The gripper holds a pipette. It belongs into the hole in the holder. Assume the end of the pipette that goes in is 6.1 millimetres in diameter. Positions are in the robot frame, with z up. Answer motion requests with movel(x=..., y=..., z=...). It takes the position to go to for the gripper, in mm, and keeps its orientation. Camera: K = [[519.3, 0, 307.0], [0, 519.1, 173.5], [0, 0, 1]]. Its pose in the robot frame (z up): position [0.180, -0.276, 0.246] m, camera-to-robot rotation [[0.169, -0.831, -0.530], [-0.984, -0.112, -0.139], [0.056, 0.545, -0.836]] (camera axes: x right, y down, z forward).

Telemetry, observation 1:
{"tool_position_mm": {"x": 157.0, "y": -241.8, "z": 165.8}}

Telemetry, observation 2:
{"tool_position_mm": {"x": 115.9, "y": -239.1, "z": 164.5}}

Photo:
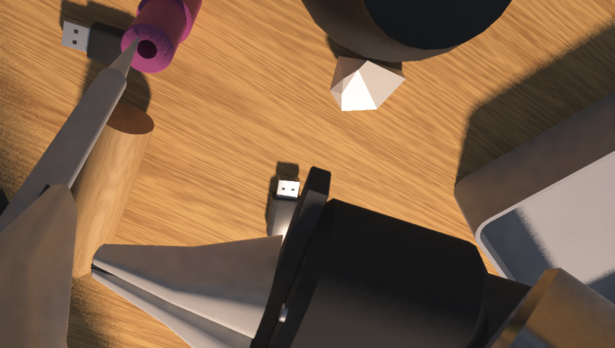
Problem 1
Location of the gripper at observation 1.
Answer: {"x": 157.0, "y": -241.8, "z": 165.8}

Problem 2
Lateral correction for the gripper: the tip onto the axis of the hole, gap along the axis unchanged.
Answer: movel(x=112.3, y=-241.9, z=164.5)

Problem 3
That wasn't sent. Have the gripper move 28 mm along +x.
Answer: movel(x=143.9, y=-239.1, z=164.5)
